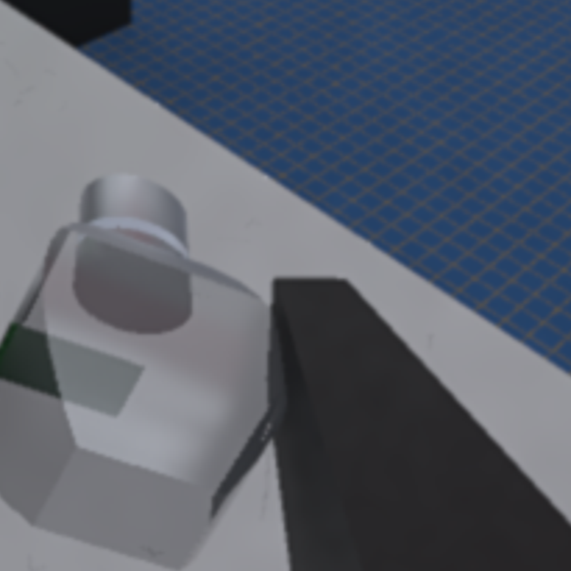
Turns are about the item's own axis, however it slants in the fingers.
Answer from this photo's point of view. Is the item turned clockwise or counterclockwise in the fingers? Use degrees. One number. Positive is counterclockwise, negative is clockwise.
-23
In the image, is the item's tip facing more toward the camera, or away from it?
Away
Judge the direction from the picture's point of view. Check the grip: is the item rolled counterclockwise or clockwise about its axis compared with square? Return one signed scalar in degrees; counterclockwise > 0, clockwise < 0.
-23
